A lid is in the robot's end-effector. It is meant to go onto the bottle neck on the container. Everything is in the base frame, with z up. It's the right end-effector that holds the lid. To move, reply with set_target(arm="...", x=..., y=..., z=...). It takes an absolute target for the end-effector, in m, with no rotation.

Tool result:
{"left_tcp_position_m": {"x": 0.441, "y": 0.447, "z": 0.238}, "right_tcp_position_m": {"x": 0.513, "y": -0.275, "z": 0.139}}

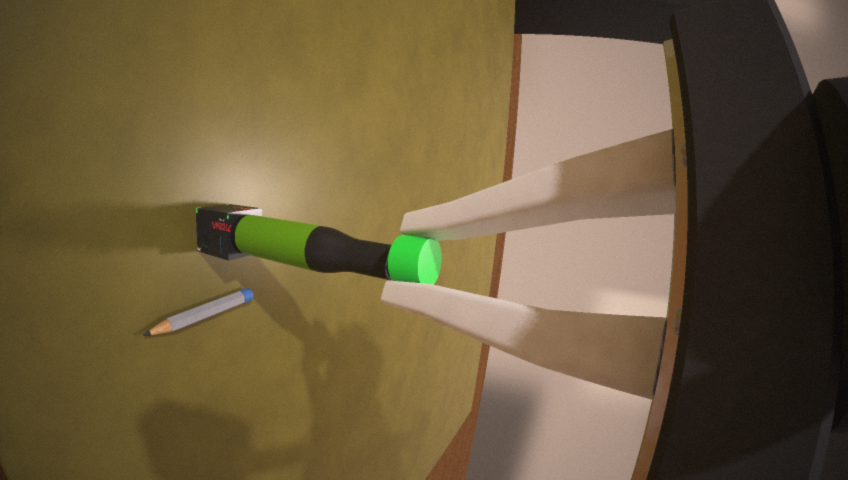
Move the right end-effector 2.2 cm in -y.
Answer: set_target(arm="right", x=0.513, y=-0.297, z=0.139)
